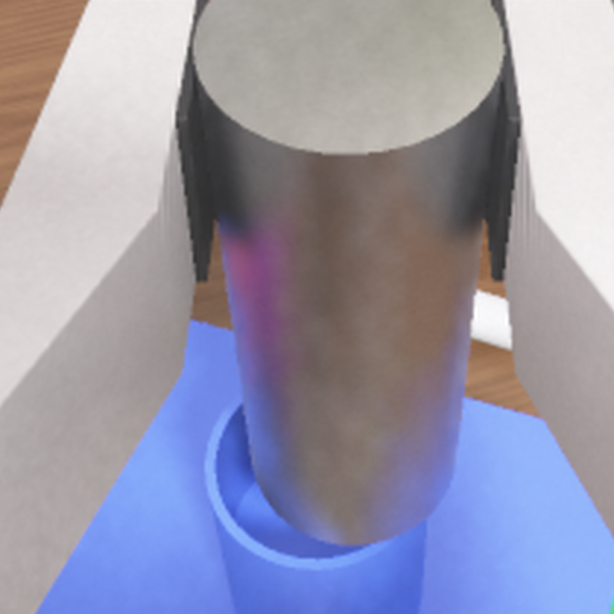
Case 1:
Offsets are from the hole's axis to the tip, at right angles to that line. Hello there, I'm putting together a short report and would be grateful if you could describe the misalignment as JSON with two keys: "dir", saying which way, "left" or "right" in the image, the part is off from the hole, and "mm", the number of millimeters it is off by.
{"dir": "right", "mm": 4.5}
